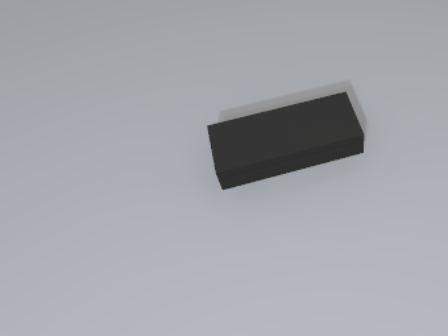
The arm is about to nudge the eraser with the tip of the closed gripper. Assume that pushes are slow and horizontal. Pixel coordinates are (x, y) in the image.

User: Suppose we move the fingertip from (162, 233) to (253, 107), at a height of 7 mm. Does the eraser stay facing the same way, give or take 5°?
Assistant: No

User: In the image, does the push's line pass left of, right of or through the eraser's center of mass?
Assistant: Left of it

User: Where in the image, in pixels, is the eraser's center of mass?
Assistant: (286, 139)
